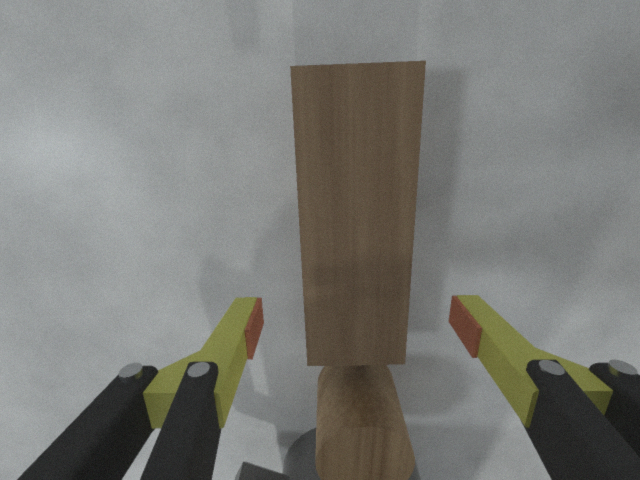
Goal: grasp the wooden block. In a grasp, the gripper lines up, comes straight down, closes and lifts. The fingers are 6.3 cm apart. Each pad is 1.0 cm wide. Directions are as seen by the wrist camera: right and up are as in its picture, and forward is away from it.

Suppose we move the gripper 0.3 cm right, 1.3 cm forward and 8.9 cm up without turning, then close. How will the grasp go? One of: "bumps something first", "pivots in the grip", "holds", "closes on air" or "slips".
holds

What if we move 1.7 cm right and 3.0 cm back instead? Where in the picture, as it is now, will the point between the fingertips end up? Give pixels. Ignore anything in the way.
(439, 336)

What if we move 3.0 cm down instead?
(355, 397)

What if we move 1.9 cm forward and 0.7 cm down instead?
(350, 315)

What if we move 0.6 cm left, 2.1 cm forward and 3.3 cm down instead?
(334, 378)

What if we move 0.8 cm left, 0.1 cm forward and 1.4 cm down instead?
(332, 349)

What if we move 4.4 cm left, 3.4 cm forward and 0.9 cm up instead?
(248, 273)
